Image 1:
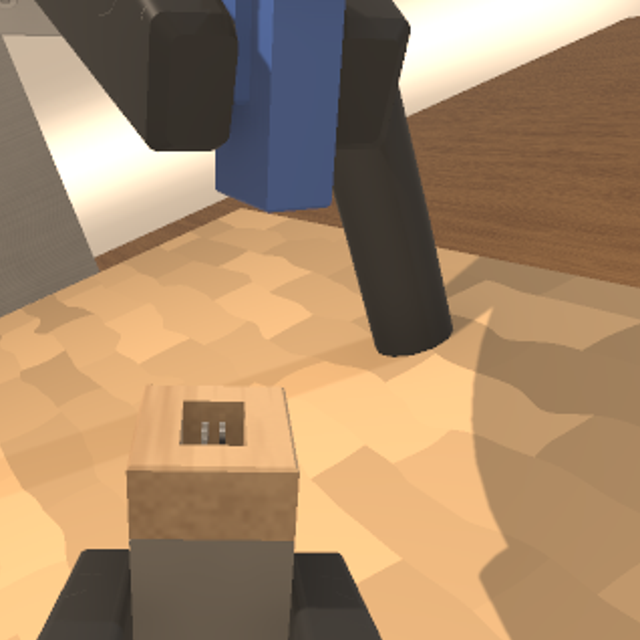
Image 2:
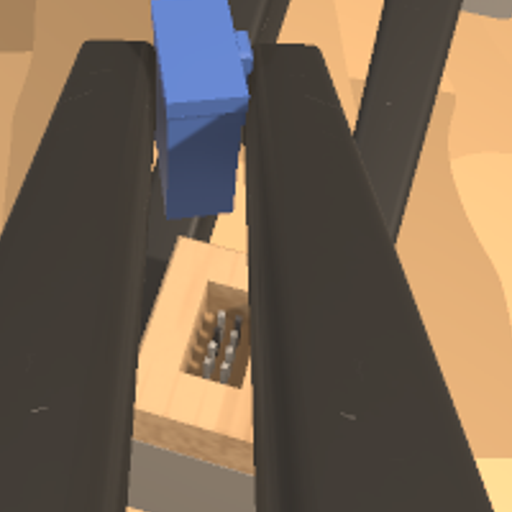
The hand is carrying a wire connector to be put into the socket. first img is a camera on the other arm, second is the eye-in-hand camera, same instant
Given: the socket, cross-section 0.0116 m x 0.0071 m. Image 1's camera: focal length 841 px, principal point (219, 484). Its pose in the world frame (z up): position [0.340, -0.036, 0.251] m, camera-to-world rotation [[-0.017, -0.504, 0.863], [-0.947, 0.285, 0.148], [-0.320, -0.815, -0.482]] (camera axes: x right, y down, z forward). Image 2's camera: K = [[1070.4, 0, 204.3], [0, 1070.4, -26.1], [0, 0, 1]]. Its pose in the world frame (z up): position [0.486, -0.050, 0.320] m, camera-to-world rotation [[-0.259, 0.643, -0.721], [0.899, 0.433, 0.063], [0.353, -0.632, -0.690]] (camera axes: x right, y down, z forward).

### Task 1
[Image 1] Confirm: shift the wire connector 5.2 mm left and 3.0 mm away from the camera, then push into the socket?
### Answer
Not yet. Roll the wire connector 24 degrees clockwise, as seen from its tail end. Then make that move, and slide it straight in.

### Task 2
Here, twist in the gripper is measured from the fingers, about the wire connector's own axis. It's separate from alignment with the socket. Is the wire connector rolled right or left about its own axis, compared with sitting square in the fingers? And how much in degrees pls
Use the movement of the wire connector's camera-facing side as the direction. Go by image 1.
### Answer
right, 9 degrees

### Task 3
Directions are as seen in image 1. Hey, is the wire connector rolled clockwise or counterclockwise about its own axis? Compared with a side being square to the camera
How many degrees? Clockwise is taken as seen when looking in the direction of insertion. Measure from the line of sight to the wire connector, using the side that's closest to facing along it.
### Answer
counterclockwise, 28 degrees
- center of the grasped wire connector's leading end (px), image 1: (270, 199)
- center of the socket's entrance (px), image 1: (213, 422)
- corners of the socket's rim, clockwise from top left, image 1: (183, 400), (244, 401), (247, 445), (179, 445)
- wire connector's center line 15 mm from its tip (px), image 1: (277, 16)
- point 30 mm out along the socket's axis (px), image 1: (217, 129)
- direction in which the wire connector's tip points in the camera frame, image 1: [-0.01, 0.87, 0.49]
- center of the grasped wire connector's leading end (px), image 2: (192, 171)
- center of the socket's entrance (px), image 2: (223, 332)
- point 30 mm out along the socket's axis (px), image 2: (235, 174)
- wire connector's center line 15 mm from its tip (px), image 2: (196, 72)
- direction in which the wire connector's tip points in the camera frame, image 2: [-0.03, 0.73, 0.69]
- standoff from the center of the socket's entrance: 24.3 mm
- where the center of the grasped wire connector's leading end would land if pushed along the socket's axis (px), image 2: (188, 296)
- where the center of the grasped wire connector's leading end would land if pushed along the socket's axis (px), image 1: (260, 435)
